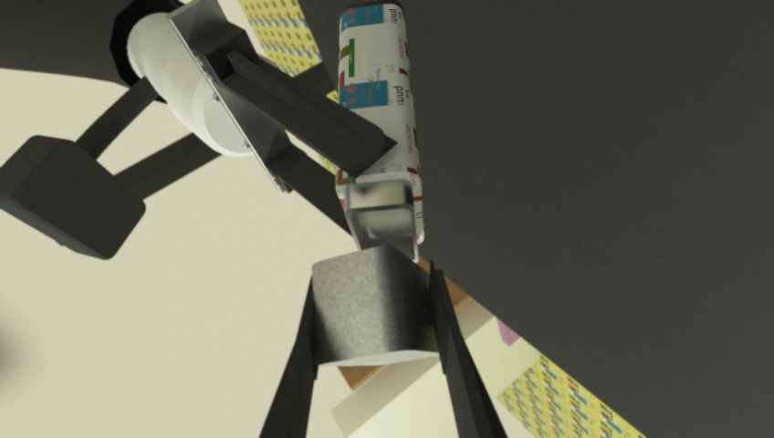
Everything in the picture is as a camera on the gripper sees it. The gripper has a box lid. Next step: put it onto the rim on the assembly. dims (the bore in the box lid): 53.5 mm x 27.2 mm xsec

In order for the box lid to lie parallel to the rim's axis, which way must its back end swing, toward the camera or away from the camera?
Toward
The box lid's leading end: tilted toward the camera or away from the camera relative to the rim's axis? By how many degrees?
8° toward
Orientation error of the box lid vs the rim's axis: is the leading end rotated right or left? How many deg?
5° left
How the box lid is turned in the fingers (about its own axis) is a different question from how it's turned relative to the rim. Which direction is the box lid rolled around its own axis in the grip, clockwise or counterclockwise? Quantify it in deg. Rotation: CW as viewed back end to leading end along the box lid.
22° counterclockwise
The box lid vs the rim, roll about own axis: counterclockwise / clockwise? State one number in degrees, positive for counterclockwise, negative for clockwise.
16
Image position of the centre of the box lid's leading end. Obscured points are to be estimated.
(378, 272)
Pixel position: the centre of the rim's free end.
(385, 240)
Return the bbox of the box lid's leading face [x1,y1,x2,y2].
[303, 242, 435, 292]
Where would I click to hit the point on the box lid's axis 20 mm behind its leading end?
(385, 323)
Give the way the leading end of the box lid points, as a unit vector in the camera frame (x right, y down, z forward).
[-0.14, -0.92, 0.36]
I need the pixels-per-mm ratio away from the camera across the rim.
1.2
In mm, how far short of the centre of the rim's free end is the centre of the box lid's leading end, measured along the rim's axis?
13.9 mm
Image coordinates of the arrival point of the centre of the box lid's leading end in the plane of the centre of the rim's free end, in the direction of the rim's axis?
(377, 241)
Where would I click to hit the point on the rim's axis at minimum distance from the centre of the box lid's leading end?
(387, 271)
